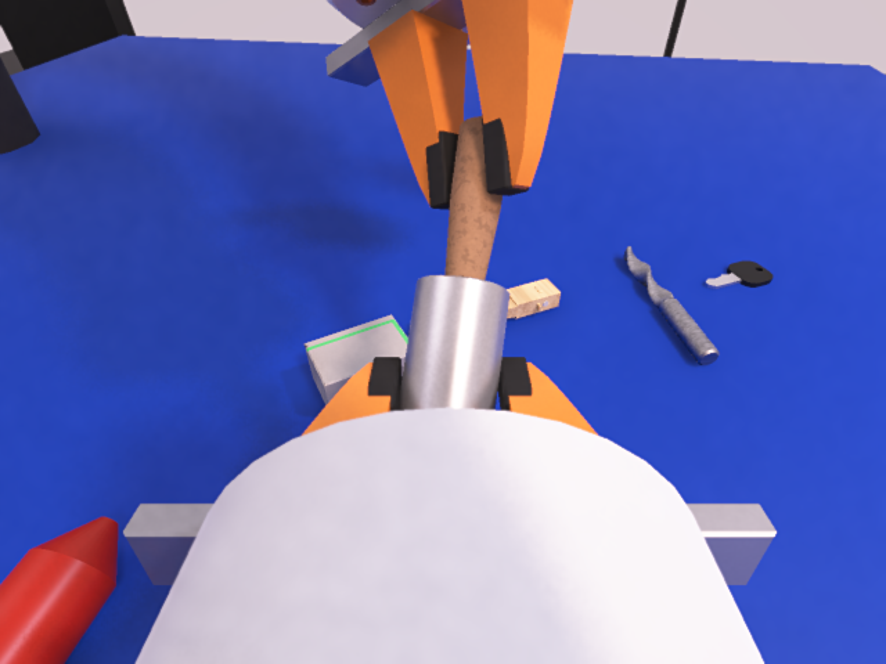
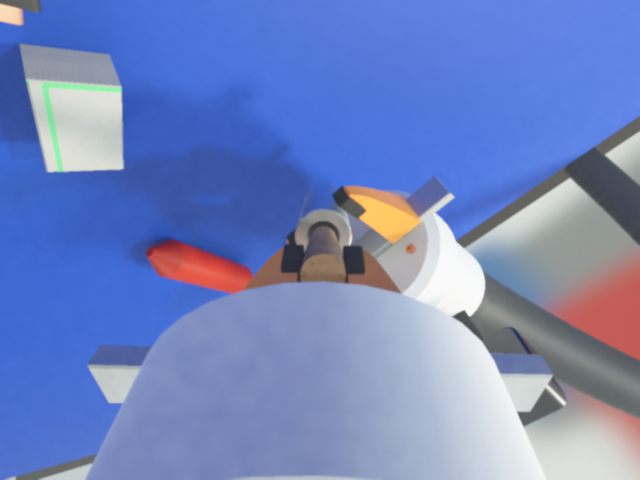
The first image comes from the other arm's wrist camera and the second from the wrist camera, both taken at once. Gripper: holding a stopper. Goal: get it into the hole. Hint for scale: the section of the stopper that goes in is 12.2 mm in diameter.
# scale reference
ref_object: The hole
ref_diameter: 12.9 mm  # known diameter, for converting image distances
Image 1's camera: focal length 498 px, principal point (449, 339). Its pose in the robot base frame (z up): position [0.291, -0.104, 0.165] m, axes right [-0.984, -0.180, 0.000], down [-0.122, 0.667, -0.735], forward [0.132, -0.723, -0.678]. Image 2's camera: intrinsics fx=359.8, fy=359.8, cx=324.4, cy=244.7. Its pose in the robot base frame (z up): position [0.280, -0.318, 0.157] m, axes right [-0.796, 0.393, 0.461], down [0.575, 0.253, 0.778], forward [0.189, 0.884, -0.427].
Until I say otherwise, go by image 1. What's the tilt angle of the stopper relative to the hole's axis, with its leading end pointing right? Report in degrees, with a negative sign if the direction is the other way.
0

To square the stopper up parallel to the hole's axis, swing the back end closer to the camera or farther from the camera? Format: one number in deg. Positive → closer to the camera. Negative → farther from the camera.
0
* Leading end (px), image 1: (464, 281)
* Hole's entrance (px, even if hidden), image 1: (463, 287)
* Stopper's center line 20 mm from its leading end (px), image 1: (476, 199)
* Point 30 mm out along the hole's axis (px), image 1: (480, 166)
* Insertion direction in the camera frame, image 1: [-0.14, 0.98, -0.12]
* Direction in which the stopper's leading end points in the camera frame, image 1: [-0.14, 0.98, -0.12]
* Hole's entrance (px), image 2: (323, 236)
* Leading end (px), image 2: (323, 238)
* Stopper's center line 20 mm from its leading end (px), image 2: (323, 255)
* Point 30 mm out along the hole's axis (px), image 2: (322, 264)
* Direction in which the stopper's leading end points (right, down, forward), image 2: [0.00, -0.30, 0.95]
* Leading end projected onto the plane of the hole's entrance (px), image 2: (323, 236)
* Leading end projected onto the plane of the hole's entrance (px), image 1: (463, 287)
